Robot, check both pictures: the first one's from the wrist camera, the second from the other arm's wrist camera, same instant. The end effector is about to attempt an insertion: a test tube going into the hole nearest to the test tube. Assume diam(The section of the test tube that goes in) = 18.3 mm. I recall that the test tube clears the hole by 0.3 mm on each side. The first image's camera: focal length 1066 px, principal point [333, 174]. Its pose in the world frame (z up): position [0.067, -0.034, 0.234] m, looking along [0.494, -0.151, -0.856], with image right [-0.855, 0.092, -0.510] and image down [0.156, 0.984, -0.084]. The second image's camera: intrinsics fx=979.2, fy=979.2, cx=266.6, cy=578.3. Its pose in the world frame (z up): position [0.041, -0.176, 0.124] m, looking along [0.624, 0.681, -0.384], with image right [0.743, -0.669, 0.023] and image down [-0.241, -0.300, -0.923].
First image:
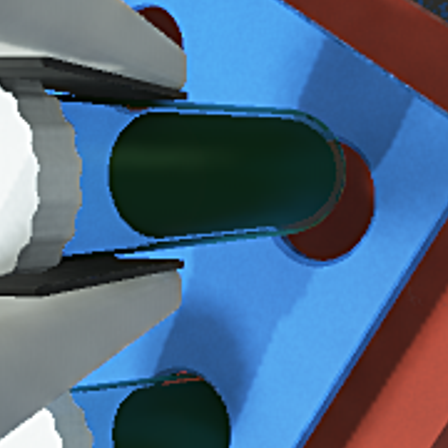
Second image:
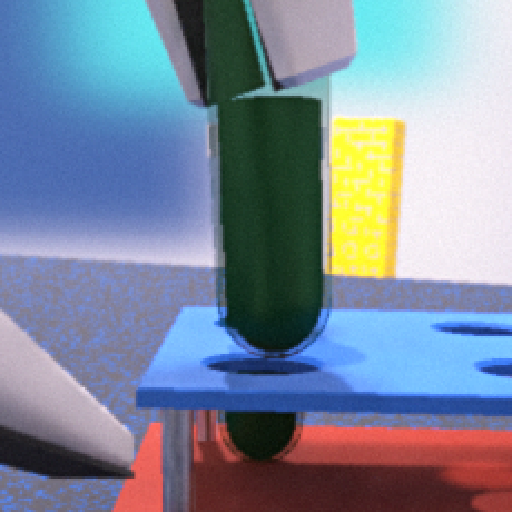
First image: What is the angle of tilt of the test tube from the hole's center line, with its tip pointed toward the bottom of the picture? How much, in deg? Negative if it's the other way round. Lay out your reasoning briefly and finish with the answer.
Tip at [315, 170]
50 mm back along its center line: [79, 177]
If it were straight, that would be at [81, 131]
The difference has a component of 45.8 px toward the bottom of the picture
At about 8.94 px/mm, that's 45.8 / 8.94 = 5.1 mm
Its tail end leans asin(5.1 / 50) = 6° that way, so its tip points toward the top of the picture
Final answer: -6
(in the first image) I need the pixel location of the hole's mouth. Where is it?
[318, 199]
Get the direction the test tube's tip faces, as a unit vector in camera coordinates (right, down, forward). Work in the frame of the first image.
[0.51, -0.02, 0.86]
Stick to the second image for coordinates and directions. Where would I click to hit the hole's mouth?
[263, 363]
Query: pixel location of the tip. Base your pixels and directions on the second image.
[276, 357]
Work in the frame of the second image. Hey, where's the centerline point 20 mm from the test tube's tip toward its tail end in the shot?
[272, 225]
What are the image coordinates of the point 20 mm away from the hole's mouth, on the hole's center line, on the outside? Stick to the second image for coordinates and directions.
[265, 234]
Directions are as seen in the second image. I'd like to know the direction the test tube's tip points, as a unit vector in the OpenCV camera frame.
[0.03, 0.95, 0.30]
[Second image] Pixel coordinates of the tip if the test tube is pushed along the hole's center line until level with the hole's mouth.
[275, 367]
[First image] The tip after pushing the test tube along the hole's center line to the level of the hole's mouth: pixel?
[321, 171]
